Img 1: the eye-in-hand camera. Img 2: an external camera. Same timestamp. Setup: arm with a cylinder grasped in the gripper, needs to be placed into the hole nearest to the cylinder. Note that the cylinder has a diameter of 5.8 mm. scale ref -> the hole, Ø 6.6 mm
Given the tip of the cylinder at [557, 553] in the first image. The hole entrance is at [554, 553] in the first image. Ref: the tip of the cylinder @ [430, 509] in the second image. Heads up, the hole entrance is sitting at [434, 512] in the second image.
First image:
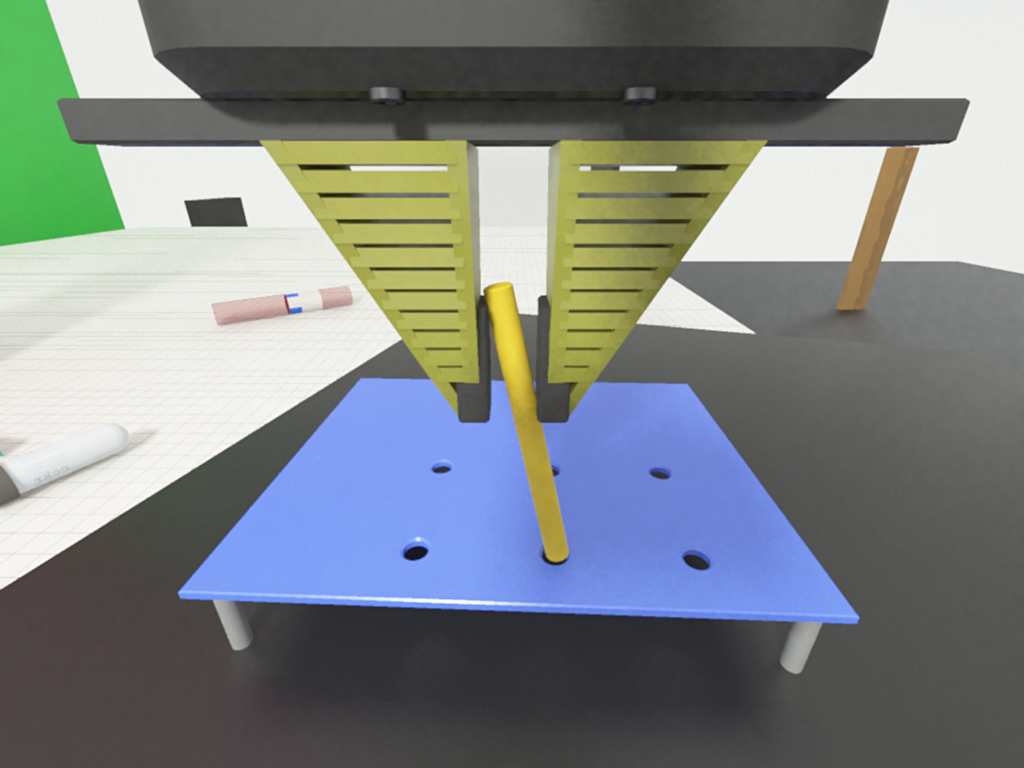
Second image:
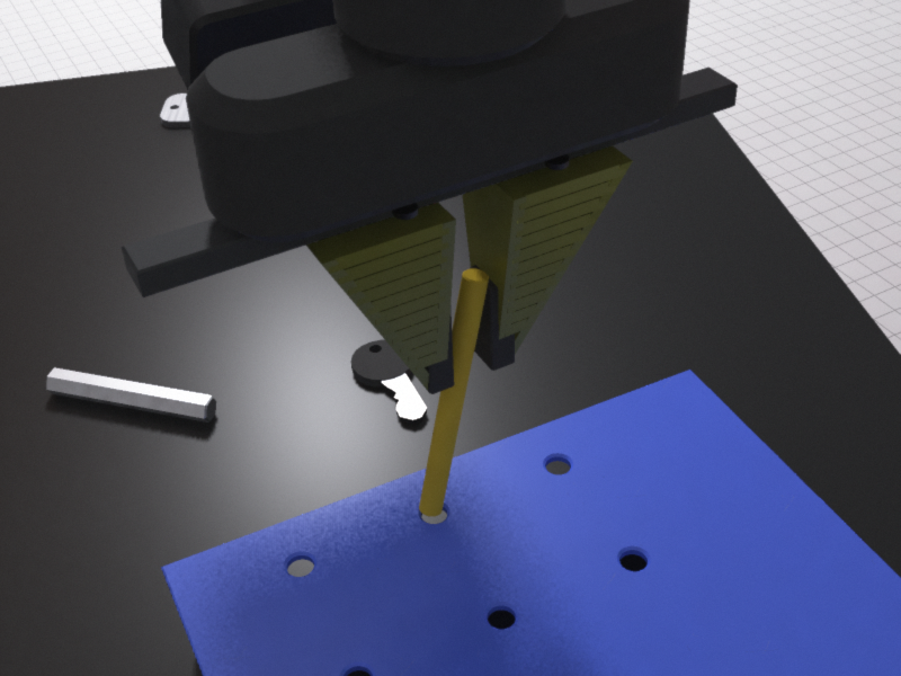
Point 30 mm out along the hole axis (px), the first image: [559, 454]
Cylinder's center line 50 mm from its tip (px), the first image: [517, 374]
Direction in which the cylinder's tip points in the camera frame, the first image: [0.21, 0.89, 0.40]
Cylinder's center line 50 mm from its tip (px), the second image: [462, 345]
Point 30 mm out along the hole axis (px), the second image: [428, 424]
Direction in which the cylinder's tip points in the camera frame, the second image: [-0.15, 0.82, 0.55]
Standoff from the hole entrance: 1 mm
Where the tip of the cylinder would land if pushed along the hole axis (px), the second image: [430, 511]
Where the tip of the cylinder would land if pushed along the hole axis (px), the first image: [557, 555]
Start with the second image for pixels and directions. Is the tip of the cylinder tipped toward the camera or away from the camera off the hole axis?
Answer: Toward
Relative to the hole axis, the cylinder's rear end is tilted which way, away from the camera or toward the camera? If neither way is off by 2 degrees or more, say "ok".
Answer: Away
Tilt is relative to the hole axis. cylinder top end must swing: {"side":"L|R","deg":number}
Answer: {"side":"L","deg":11}
